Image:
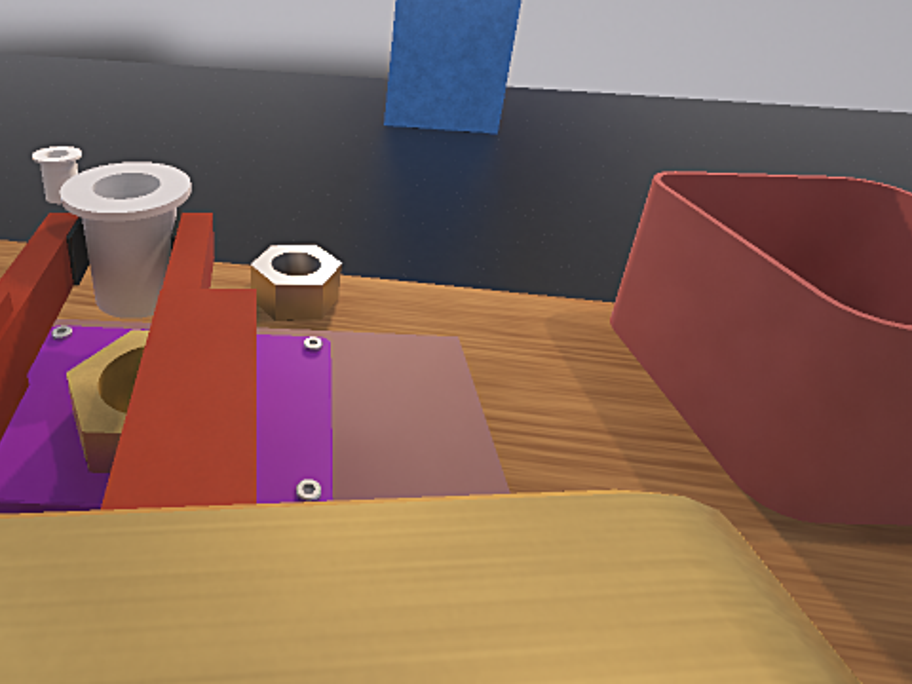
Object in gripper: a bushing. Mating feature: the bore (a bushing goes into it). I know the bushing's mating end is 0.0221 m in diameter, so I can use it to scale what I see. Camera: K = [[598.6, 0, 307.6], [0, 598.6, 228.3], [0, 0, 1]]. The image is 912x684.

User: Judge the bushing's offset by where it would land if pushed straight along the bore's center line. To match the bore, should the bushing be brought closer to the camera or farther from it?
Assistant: Closer
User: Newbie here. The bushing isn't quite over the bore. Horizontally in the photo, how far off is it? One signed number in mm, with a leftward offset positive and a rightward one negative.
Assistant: +1.5 mm
